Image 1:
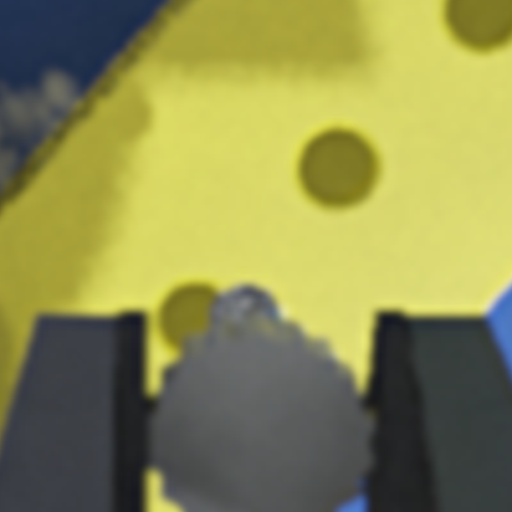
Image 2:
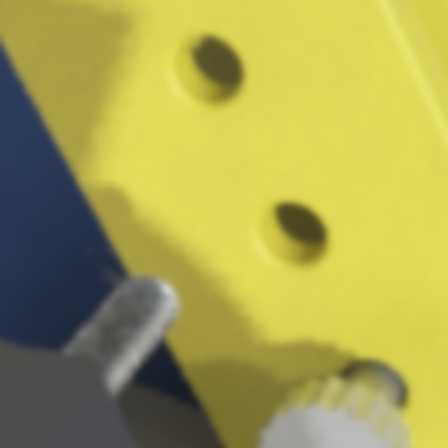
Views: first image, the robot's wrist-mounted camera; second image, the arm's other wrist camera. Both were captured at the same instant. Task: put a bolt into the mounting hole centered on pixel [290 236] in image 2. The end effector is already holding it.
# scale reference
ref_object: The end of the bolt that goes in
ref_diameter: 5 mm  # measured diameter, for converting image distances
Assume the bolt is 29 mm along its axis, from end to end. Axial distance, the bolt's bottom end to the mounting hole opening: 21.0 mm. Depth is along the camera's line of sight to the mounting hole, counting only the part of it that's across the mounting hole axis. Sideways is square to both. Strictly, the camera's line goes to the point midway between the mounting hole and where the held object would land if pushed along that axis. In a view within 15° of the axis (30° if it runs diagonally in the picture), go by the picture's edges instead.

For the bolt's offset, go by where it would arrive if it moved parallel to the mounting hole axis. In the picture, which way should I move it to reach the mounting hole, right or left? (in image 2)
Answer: right

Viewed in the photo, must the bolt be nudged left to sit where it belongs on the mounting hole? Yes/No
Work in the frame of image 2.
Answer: No

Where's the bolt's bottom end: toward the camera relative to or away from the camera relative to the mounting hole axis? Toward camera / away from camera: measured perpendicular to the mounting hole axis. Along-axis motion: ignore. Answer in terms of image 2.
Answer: Toward

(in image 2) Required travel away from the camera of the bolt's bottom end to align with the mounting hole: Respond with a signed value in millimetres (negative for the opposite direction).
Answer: 1.8

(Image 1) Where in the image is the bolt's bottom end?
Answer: (246, 316)

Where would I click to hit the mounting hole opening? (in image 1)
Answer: (194, 320)

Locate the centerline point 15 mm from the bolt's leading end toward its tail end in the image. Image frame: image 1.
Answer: (252, 373)

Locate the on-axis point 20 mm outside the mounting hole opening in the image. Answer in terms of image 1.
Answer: (201, 387)

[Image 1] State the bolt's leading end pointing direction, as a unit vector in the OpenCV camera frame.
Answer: [0.02, -0.22, 0.97]

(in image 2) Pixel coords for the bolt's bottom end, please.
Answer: (149, 301)

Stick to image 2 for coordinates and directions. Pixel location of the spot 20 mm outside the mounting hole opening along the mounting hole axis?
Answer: (202, 353)

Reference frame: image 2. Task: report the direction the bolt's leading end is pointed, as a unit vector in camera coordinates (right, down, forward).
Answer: [0.52, -0.55, 0.65]

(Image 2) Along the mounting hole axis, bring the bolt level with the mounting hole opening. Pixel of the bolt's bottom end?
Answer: (248, 183)

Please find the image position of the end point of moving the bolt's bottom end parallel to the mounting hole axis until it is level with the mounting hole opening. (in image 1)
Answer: (233, 255)
